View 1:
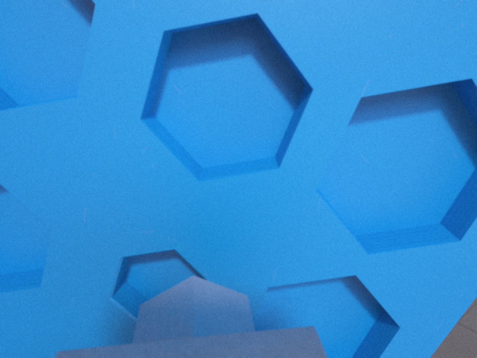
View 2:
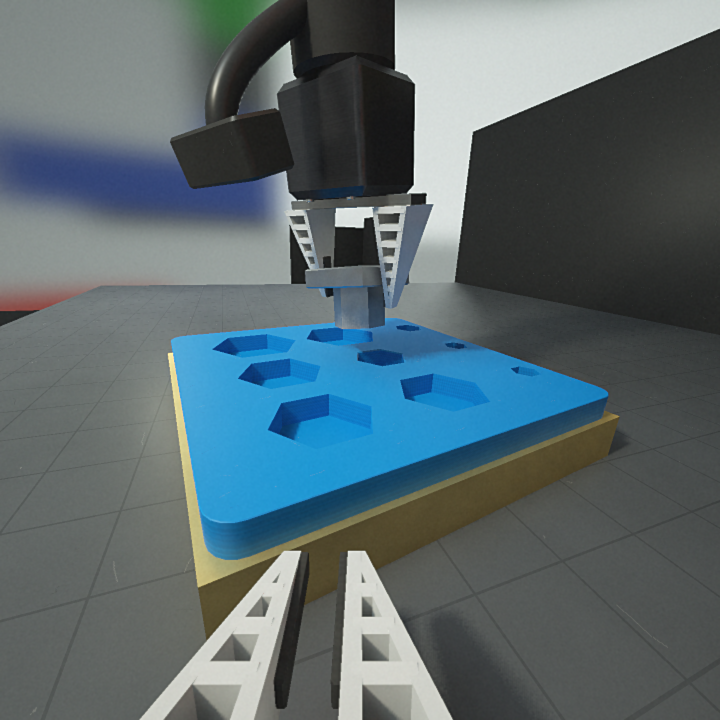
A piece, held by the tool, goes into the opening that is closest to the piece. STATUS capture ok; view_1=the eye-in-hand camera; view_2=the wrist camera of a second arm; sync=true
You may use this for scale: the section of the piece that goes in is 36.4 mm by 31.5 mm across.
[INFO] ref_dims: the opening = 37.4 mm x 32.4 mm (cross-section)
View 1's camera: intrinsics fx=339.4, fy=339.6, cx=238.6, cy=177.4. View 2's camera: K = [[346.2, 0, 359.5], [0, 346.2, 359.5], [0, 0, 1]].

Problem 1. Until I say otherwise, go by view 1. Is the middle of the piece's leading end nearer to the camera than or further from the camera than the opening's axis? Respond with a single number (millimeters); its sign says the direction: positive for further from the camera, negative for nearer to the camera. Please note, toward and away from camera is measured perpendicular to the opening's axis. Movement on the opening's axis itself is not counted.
-9.4
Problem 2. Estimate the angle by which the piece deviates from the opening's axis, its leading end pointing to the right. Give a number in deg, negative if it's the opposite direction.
-7
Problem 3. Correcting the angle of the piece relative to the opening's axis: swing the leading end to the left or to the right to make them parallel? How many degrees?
7° right
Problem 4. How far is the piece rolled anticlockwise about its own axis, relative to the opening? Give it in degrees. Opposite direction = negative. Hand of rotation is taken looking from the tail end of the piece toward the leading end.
20
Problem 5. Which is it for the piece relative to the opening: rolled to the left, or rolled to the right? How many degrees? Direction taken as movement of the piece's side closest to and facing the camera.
20° left
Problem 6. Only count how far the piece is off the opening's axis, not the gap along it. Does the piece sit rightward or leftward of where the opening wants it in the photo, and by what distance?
Rightward, 14.3 mm
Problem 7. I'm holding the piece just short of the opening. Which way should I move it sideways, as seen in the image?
Left.
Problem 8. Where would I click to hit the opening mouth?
(159, 292)
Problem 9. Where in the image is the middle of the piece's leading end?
(196, 323)
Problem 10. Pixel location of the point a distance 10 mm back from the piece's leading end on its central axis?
(196, 351)
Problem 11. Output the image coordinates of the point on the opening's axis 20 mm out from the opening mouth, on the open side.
(145, 334)
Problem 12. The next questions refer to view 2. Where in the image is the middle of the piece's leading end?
(359, 325)
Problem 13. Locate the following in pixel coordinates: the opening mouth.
(380, 356)
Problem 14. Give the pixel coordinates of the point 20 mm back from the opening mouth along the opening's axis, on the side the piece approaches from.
(382, 329)
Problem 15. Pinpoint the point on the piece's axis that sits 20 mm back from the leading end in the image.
(358, 297)
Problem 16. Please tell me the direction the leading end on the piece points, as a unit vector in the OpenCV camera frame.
[0.04, 0.97, 0.22]
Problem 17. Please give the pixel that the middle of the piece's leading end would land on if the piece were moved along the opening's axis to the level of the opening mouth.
(358, 353)
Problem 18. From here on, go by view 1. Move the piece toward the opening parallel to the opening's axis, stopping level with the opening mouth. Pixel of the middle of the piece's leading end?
(203, 279)
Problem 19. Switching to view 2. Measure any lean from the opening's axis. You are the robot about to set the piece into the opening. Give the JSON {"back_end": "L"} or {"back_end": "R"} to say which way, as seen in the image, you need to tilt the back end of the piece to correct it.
{"back_end": "R"}
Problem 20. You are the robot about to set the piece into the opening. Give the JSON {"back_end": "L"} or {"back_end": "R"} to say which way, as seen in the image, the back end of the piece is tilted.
{"back_end": "L"}
